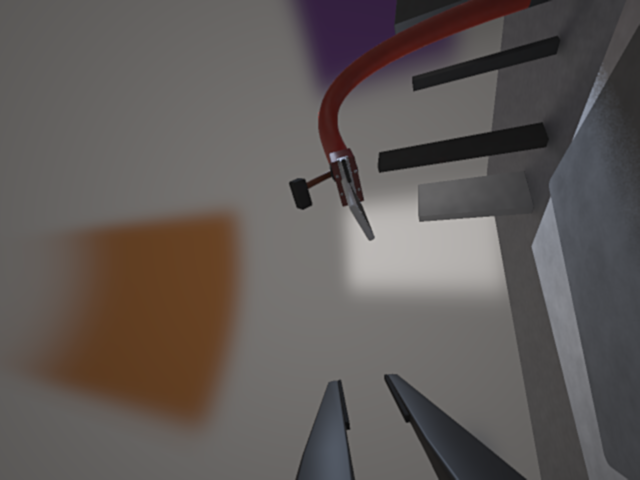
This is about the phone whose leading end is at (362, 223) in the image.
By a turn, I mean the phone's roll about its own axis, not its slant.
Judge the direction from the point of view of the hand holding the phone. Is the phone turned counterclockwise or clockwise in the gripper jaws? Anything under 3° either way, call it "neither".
clockwise
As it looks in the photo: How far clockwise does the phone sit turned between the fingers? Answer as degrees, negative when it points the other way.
-15.1
